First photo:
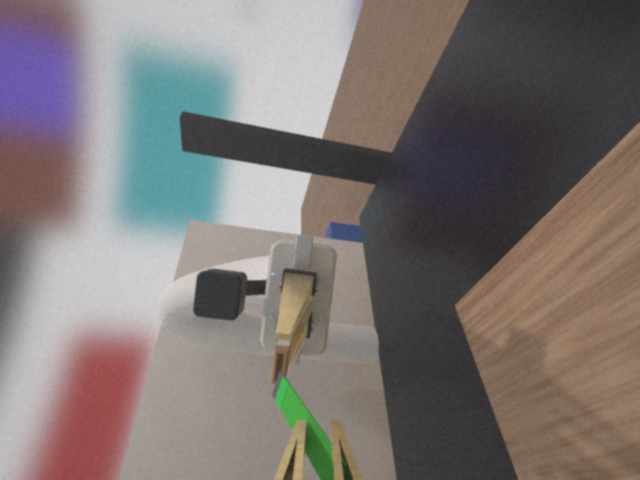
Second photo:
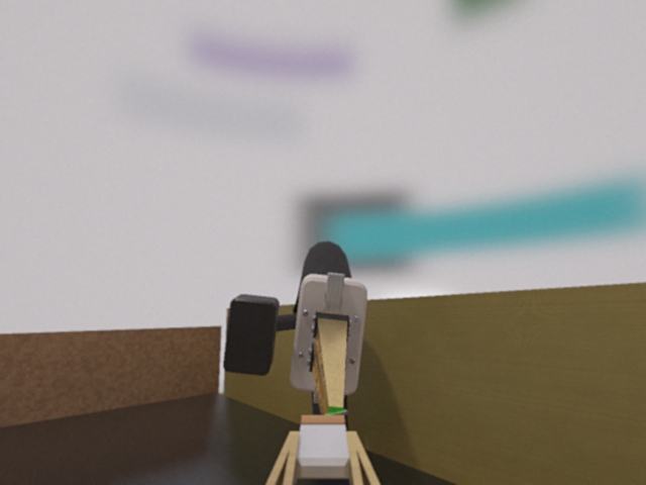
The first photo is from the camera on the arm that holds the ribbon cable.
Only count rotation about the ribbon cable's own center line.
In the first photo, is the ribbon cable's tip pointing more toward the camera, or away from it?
Away
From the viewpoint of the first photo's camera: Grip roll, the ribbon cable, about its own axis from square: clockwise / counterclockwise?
Clockwise
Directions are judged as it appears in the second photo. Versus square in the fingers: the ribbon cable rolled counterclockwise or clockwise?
Counterclockwise
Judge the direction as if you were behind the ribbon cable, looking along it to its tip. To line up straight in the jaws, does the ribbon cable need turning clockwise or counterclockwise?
Counterclockwise
